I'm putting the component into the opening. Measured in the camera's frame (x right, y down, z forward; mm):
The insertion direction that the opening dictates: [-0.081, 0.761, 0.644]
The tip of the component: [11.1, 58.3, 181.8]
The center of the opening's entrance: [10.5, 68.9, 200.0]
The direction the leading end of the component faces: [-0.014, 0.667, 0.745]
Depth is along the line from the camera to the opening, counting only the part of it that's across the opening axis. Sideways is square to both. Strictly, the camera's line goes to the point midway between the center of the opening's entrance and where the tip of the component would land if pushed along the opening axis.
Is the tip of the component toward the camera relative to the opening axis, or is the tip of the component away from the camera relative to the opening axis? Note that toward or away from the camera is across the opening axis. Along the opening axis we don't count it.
Toward
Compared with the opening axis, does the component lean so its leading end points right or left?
Right
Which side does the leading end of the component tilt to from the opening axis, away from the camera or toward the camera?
Away
